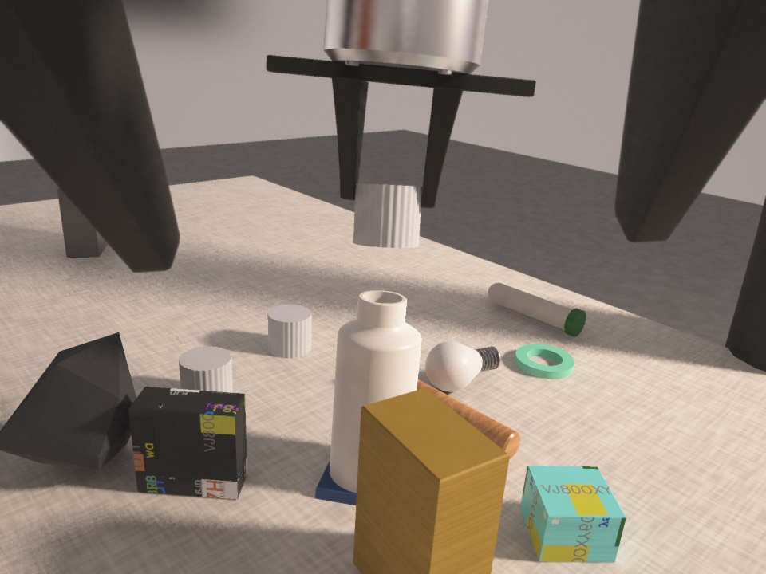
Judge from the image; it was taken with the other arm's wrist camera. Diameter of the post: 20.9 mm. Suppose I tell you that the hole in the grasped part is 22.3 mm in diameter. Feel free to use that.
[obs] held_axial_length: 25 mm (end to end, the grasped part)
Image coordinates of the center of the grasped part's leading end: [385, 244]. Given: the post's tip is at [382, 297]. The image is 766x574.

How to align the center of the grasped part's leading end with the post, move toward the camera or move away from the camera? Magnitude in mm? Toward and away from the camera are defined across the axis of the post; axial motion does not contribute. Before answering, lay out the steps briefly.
Leading end at [385, 244], post at [382, 297]
Gap along the axis ≈ 23.1 mm
Pushed straight on, it lands at [381, 297]
Its miss has a component of 0.1 px away from the camera
Scale that way ≈ 0.69 px/mm
Offset = 0.1 / 0.69 = 0.1 mm
Answer: 0.1 mm toward
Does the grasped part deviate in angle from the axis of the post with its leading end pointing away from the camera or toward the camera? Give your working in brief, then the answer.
If it were straight, the grasped part would be seen about 78° from end-on
It's seen about 85° from end-on
Its back end leans 85 - 78 = 7° away from the camera, so its leading end points toward the camera
Answer: toward
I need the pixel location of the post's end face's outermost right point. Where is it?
[406, 299]
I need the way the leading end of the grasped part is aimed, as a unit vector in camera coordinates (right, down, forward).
[-0.05, 0.99, 0.16]
